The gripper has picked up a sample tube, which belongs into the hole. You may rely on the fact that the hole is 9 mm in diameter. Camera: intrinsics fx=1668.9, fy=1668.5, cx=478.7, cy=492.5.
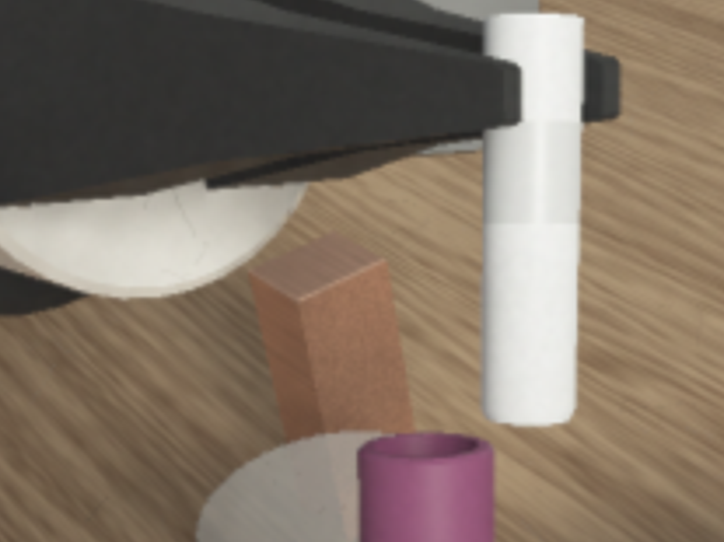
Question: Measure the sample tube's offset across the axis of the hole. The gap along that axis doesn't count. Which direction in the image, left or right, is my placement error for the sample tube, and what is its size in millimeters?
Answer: Right, 9 mm
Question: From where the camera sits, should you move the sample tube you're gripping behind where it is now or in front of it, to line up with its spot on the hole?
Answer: In front
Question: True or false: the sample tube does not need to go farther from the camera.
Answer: True
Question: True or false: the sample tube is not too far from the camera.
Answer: False
